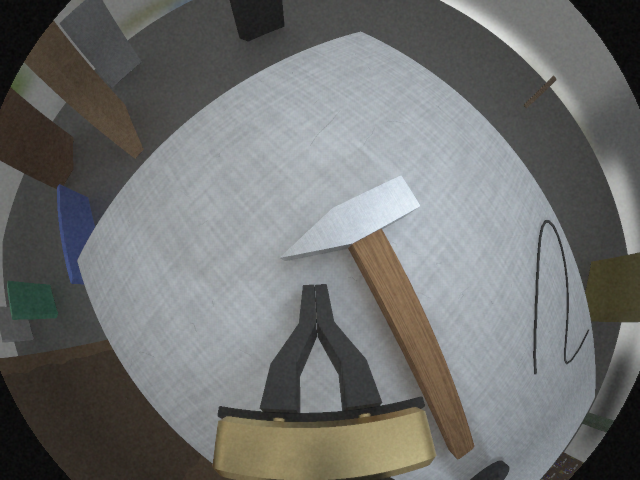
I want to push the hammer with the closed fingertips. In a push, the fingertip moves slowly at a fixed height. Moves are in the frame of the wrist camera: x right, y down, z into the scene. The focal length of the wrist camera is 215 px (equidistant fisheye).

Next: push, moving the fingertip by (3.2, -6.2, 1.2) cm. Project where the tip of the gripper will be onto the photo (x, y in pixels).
(359, 204)

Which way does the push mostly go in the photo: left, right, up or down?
up

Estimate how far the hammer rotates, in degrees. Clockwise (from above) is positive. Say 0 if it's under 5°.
24
